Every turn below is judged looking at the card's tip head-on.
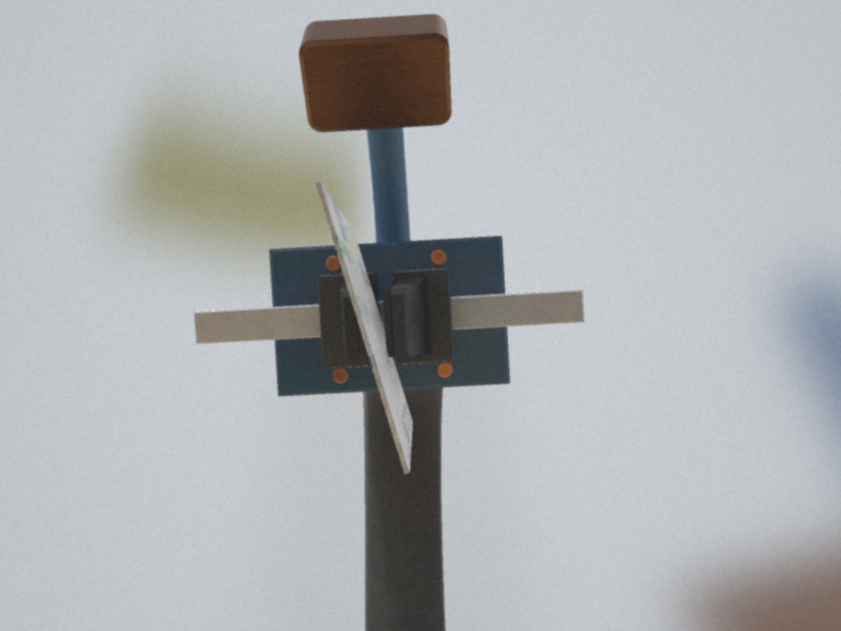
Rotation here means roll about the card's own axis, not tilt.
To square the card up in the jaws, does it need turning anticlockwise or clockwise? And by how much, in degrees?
13.9° clockwise

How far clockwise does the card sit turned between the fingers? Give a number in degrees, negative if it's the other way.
-13.9
